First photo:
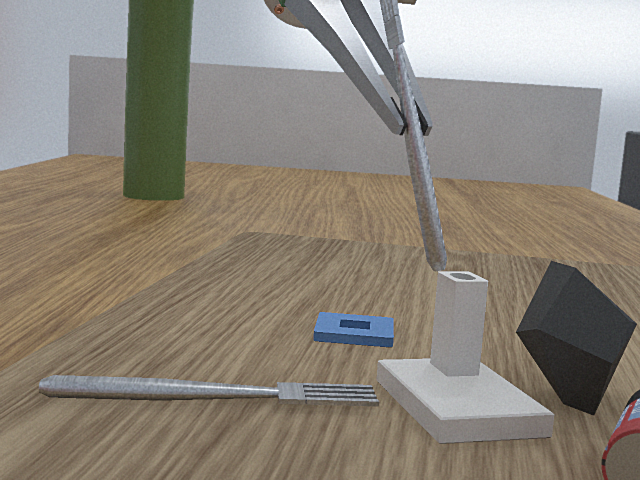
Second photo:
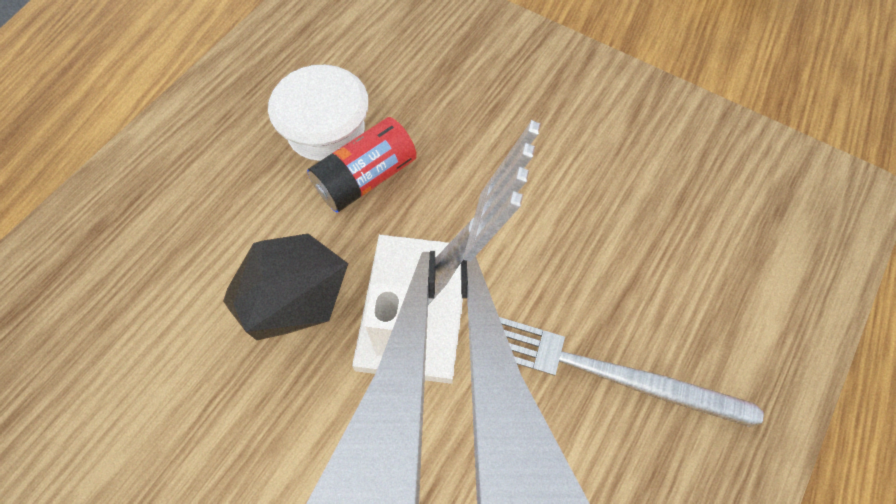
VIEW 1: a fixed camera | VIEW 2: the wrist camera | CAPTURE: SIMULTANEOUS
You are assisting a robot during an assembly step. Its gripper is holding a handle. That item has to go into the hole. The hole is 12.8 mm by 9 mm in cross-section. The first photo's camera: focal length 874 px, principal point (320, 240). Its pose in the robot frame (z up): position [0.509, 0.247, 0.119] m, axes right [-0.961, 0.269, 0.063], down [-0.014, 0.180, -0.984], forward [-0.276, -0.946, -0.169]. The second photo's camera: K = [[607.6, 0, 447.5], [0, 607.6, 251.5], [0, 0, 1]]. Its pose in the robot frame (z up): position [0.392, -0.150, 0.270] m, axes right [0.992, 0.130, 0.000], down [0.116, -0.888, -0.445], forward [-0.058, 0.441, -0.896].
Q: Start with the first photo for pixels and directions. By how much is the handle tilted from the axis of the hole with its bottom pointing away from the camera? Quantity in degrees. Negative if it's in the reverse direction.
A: -1
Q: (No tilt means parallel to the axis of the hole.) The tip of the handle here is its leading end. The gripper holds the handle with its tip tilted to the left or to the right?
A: The tip is tilted to the right.
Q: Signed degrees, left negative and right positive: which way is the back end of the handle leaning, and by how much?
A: -15°
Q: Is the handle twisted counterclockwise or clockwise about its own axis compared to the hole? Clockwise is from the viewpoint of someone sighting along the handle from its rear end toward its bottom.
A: clockwise
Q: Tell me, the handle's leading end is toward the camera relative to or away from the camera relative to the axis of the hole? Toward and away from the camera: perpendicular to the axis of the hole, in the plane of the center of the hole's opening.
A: toward
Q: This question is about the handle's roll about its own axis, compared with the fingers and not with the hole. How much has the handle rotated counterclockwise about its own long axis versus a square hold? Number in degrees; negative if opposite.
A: -15
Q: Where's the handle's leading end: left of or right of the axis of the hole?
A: left
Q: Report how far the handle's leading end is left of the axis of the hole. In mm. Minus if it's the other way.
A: 10
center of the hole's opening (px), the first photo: (462, 276)
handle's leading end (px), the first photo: (438, 269)
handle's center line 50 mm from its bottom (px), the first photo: (415, 145)
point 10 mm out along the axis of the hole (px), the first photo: (464, 251)
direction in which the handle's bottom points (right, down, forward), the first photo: [0.20, 0.97, 0.11]
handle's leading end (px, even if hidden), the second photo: (416, 302)
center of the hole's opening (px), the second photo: (386, 306)
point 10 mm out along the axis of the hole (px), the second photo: (384, 296)
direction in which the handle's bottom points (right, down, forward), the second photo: [-0.21, 0.29, 0.93]
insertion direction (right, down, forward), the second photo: [0.00, 0.44, 0.90]
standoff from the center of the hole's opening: 3 mm
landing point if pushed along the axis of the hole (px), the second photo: (416, 305)
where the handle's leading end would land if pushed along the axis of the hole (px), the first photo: (438, 277)
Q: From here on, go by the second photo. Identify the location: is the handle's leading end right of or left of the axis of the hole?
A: right
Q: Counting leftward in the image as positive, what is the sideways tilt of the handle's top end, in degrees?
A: -10°
